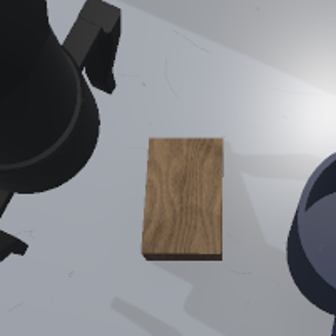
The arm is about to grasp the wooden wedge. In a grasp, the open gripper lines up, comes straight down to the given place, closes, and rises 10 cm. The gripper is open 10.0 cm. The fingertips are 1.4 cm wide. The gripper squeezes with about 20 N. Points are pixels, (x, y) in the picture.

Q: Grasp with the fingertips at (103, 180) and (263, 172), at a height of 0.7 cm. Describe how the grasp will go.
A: It's held firmly, and lifts cleanly.
